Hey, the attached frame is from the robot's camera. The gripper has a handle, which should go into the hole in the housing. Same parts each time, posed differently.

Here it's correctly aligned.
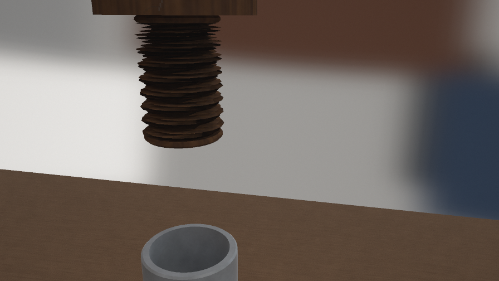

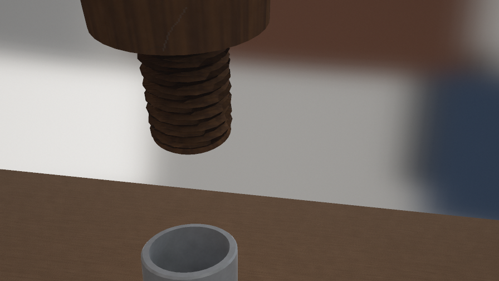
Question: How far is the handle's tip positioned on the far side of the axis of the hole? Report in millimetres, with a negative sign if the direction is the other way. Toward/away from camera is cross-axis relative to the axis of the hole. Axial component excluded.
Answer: -0.5
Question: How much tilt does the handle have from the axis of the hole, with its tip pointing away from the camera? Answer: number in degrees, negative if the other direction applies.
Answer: 20
